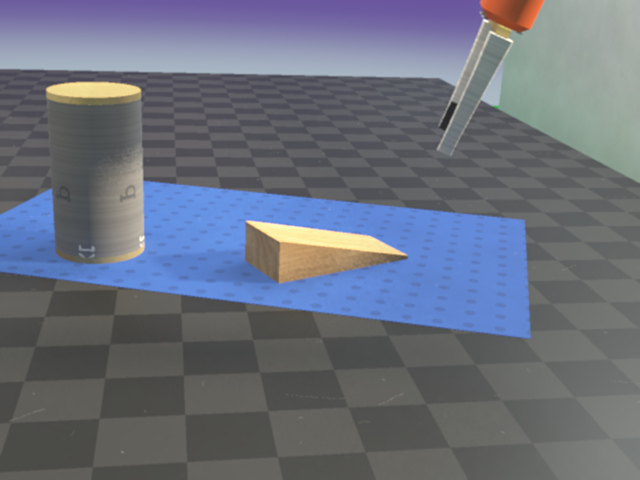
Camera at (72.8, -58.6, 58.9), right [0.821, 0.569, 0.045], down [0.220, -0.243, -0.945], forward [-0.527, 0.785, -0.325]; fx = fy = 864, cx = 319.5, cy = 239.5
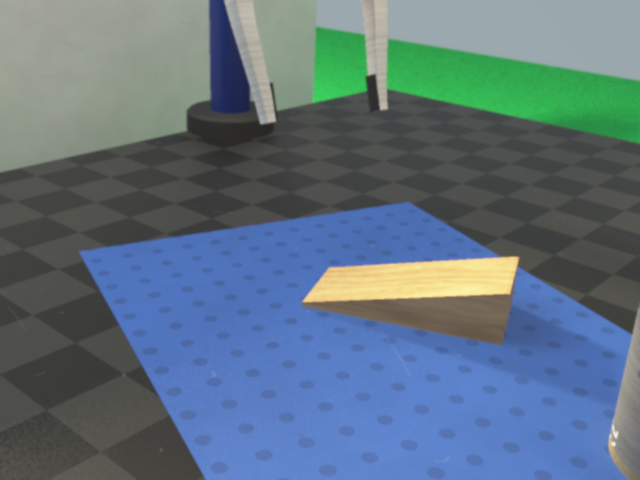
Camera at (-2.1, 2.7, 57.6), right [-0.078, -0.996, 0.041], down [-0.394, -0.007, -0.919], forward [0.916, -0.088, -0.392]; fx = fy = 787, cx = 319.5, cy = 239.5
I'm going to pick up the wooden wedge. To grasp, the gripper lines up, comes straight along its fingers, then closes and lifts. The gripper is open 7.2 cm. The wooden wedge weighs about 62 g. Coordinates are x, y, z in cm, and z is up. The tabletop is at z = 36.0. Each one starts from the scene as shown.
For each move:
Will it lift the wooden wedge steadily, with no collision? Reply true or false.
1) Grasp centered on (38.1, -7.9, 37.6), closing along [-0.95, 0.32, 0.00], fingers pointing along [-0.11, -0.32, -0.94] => true
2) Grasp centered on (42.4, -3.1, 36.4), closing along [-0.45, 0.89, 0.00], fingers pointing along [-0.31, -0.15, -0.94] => false
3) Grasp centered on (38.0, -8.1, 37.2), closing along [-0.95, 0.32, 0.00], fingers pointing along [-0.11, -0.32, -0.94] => true
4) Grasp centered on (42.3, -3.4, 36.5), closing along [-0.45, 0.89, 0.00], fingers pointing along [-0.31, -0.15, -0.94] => false
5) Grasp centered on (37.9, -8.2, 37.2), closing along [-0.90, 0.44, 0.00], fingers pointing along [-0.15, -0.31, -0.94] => true
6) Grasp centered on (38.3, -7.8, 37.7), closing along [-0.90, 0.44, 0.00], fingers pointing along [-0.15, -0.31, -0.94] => true
